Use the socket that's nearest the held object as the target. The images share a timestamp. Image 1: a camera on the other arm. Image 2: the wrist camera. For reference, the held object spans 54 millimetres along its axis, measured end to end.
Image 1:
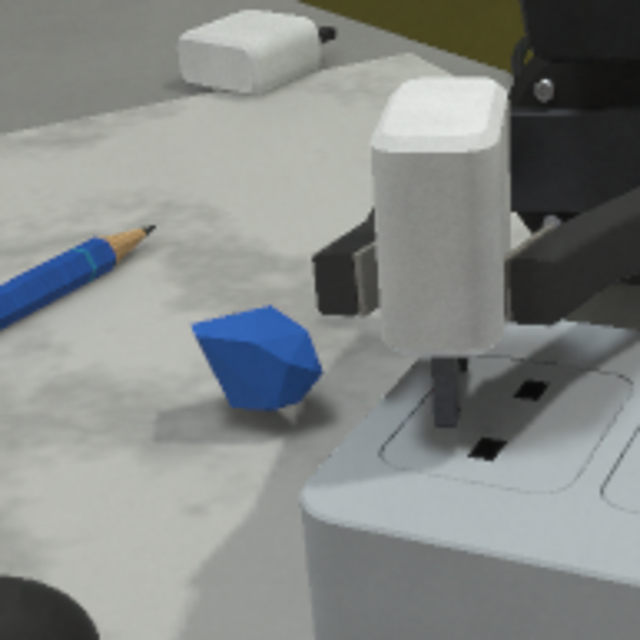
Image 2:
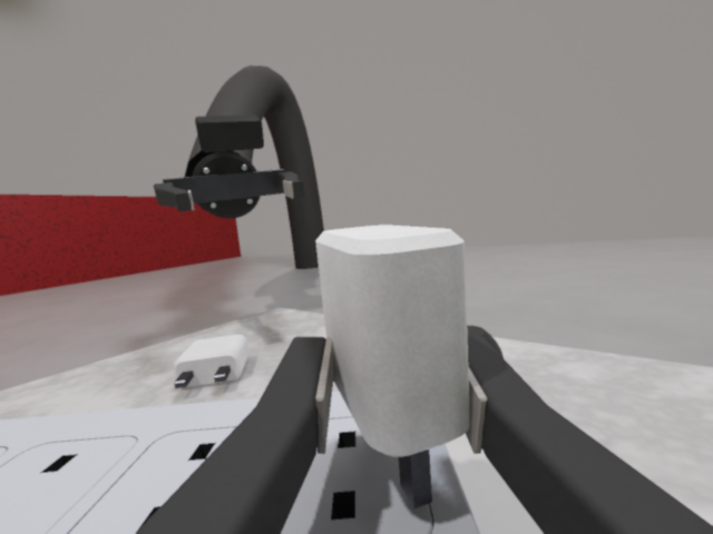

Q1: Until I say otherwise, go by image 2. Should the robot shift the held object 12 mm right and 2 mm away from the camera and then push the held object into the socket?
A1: No. That move goes the wrong way. Tilt the held object's back end 3° away from the camera, pivoting on its leading end. Twist it 18° clockwise, as seen from its back end. Move the held object 12 mm left and 2 mm away from the camera. Then push it straight in.
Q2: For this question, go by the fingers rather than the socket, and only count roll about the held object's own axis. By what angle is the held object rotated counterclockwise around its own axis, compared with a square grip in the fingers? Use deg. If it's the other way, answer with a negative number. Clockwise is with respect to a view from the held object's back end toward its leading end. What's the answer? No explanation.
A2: 18
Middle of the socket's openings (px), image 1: (510, 418)
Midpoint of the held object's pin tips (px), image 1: (452, 392)
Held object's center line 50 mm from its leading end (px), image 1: (442, 125)
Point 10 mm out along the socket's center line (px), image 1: (508, 368)
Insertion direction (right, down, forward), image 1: [0.06, 0.90, 0.44]
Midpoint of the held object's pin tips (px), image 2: (394, 459)
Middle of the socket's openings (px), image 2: (345, 467)
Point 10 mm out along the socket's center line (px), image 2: (341, 429)
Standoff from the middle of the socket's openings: 2 mm
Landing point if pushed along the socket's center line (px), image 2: (394, 468)
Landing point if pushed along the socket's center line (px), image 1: (453, 404)
